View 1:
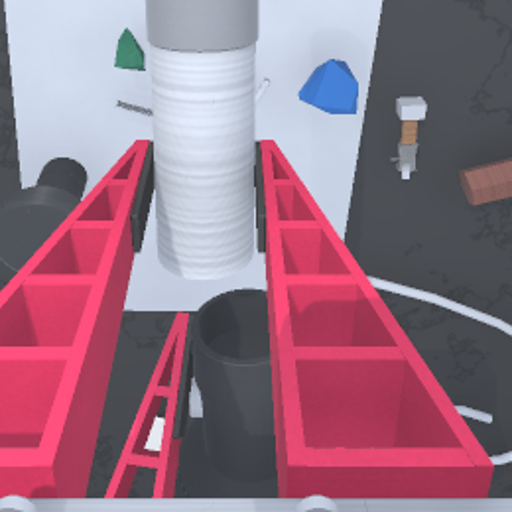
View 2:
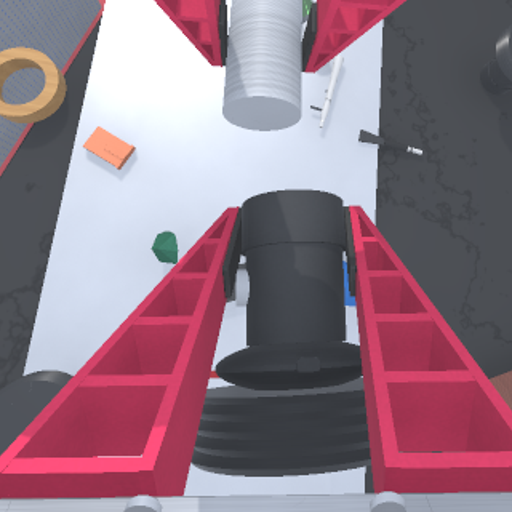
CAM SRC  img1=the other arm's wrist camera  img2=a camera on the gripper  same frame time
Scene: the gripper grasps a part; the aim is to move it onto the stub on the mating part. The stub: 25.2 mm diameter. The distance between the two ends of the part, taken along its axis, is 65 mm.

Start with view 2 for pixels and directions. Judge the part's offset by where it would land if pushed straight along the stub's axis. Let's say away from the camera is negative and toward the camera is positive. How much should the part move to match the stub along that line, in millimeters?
+7.0 mm
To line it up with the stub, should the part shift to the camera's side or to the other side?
the camera's side
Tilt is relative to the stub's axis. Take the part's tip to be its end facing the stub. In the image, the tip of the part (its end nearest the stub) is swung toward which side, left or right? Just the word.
left
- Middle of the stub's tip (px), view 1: (205, 250)
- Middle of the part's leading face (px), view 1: (246, 323)
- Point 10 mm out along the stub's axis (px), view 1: (206, 283)
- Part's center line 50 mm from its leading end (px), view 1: (252, 466)
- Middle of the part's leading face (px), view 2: (292, 204)
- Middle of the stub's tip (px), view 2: (262, 114)
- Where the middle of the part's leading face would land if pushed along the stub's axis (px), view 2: (293, 124)
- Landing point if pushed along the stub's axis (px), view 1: (246, 236)
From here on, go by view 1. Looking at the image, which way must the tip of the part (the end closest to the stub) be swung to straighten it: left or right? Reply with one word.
right
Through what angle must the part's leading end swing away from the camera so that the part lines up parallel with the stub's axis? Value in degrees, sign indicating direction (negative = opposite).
0
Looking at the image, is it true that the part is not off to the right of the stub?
No
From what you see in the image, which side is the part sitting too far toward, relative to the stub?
The right
